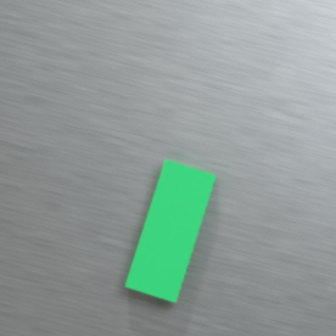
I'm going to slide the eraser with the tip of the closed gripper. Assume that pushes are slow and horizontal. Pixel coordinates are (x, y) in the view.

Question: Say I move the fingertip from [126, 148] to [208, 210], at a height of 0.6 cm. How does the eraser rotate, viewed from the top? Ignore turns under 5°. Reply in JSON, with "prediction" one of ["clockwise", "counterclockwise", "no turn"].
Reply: {"prediction": "clockwise"}
